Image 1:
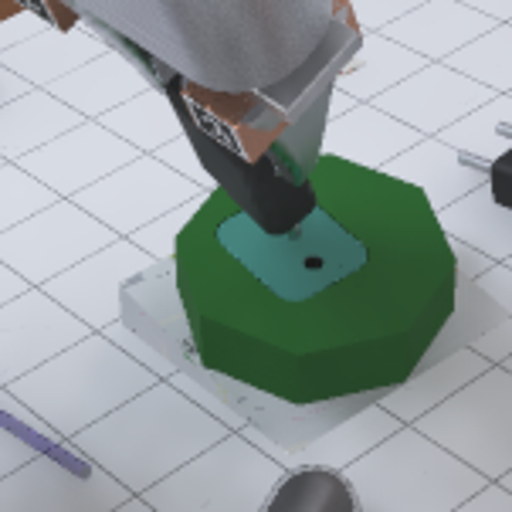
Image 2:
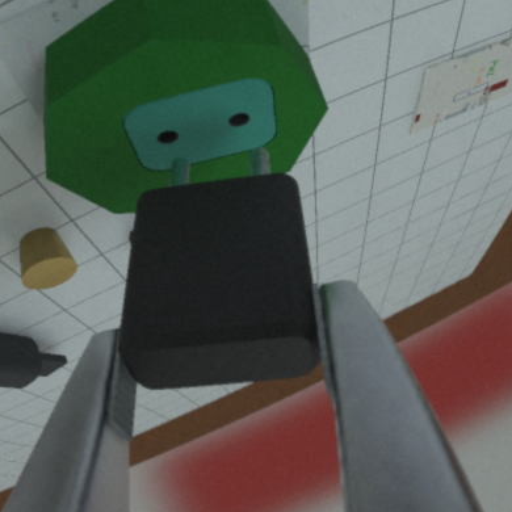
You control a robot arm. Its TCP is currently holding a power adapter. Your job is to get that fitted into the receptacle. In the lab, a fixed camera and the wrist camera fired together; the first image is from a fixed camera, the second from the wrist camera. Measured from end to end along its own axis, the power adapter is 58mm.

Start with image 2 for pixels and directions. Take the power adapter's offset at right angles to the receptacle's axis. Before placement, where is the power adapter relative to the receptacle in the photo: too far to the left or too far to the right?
It's too far to the right.
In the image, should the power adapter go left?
Yes
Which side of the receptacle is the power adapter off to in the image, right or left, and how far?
Right, 2 mm
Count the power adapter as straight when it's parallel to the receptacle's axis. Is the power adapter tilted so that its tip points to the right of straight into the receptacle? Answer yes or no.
yes
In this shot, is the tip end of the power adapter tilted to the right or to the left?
It's tilted to the right.
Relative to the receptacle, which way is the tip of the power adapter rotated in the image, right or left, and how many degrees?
Right, 8 degrees
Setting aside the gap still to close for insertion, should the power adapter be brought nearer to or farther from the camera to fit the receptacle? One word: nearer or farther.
farther
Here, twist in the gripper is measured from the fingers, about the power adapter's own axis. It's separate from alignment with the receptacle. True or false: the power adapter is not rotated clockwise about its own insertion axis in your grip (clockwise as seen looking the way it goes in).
False
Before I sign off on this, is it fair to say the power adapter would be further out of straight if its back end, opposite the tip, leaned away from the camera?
No
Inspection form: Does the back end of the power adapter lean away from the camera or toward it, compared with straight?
The back end leans 20° toward the camera.
